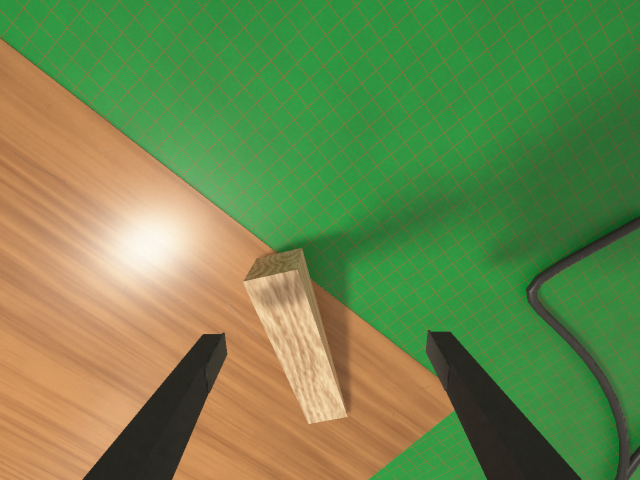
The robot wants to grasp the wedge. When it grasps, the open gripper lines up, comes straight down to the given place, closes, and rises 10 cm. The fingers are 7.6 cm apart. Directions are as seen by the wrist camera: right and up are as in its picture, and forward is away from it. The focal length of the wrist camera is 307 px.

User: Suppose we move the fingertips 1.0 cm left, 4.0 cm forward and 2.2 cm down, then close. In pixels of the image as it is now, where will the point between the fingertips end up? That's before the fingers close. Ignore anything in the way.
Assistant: [305, 358]

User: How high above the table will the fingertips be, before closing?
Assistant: 1.7 cm

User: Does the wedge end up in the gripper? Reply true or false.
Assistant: false
